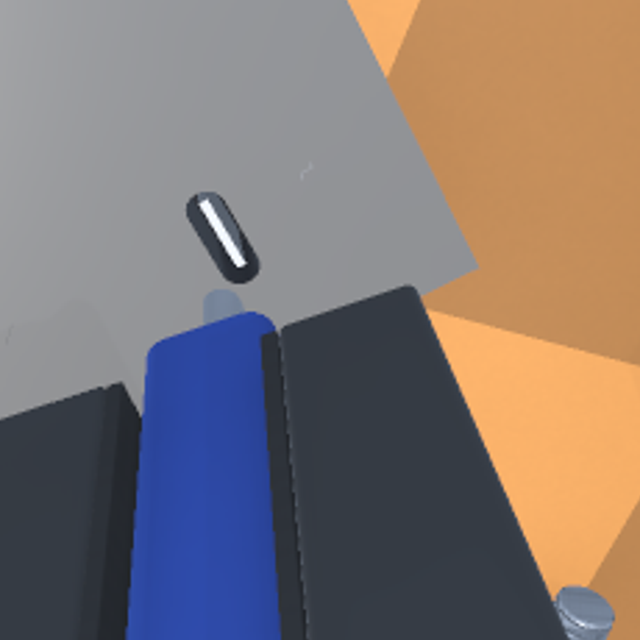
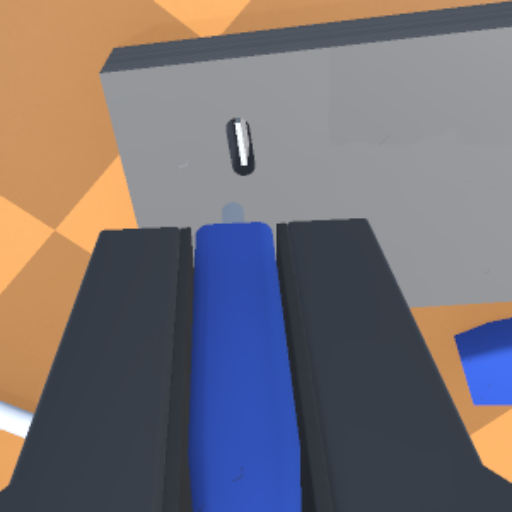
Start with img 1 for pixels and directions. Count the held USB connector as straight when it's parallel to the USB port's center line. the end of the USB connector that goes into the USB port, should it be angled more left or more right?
left
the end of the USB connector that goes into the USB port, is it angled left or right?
right
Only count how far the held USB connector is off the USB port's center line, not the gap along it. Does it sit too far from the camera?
No.
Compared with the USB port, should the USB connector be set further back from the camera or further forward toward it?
Further back
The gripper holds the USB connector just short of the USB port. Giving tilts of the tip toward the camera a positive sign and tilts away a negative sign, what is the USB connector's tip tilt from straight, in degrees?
+2°
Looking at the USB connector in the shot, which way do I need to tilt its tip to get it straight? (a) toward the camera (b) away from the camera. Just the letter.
b
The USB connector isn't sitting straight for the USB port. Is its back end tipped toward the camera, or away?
Away
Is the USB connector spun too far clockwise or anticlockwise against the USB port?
clockwise
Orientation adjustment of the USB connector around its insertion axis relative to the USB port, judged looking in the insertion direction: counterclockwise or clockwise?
counterclockwise
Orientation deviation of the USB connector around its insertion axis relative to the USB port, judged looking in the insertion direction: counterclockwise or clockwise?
clockwise
